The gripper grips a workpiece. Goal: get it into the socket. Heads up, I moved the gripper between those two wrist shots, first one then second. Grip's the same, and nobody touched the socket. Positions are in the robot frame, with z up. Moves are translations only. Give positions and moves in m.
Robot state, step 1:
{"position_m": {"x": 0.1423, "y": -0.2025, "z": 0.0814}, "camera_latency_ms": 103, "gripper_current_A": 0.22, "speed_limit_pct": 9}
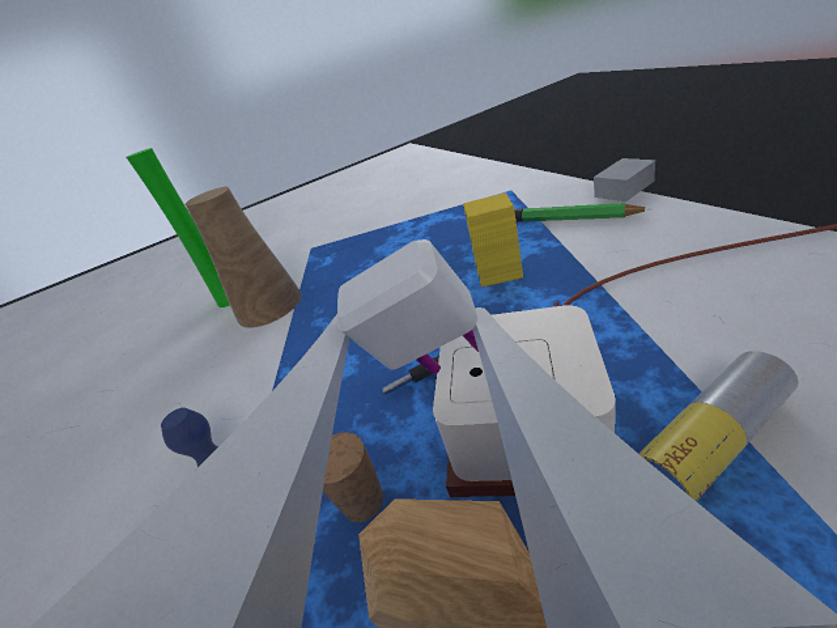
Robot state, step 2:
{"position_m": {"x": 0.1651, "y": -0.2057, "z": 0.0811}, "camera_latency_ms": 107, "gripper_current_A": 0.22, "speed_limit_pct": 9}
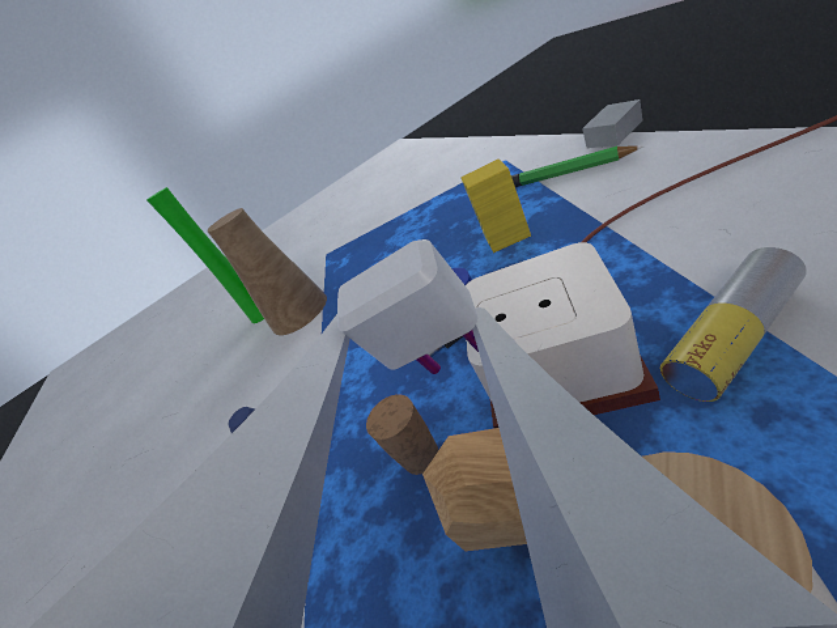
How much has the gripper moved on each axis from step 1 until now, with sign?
{"x": 0.0228, "y": -0.0032, "z": -0.0003}
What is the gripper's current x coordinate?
0.1651 m
